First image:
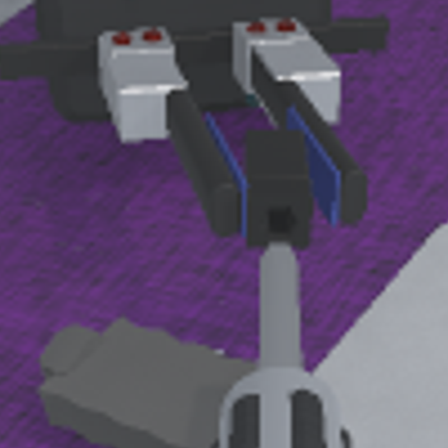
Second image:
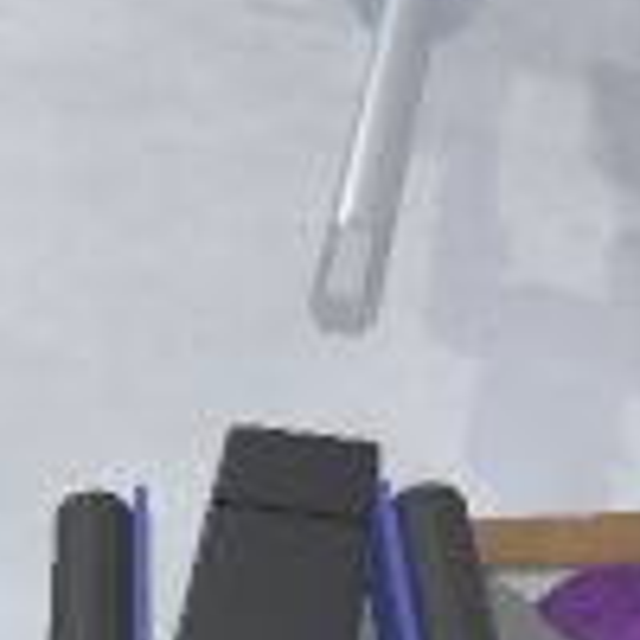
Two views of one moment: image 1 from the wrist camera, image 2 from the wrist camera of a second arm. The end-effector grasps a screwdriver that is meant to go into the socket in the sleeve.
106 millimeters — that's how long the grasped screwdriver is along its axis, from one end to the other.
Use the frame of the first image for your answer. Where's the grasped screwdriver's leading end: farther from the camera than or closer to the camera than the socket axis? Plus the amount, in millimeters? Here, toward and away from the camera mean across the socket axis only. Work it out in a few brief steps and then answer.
The first image: tip at [278, 257], socket at [279, 222]
The second image: tip at [341, 316], socket at [302, 484]
Let g be the gap along the axis, d the offset away from the first image's camera, and s the offset to the right in the first image
s ≈ -0.7 mm
In the first image it looks 6.3 mm out along the axis: 0.47 g + 0.88 d = 6.3
In the second image it looks 16.3 mm out along the axis: 0.7 g - 0.71 d = 16.3
Solving: g = 19.8 mm, d = -3.4 mm
Answer: Closer, 3.4 mm

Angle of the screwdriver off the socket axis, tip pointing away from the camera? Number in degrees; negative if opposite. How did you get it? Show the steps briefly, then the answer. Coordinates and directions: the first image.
Tip at [278, 257]
50 mm back along its center line: [280, 391]
If it were straight, that would be at [291, 423]
The difference has a component of 31.2 px closer to the camera
At about 5.36 px/mm, that's 31.2 / 5.36 = 5.8 mm
Its tail end leans asin(5.8 / 50) = 7° that way, so its tip points farther from the camera
Answer: 7

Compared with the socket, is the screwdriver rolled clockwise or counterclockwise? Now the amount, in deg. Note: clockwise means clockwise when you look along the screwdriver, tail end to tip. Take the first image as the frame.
Can't tell exactly from this view: somewhere between 13° clockwise and 14° counterclockwise. A closer look or another angle would help.

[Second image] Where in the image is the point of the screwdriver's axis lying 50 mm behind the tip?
[407, 22]

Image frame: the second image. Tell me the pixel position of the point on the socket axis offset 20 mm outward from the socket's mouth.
[329, 340]

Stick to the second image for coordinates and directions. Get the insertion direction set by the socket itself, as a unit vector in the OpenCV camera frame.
[-0.19, 0.58, -0.79]

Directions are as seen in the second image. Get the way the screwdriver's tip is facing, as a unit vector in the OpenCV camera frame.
[-0.22, 0.67, -0.71]

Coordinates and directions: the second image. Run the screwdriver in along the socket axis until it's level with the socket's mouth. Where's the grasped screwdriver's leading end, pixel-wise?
[315, 458]

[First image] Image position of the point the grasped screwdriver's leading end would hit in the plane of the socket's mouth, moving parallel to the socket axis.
[274, 208]

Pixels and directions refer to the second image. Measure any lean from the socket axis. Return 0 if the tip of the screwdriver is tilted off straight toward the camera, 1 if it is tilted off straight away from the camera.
1

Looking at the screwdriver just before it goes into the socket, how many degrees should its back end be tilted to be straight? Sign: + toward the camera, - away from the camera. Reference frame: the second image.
-7°
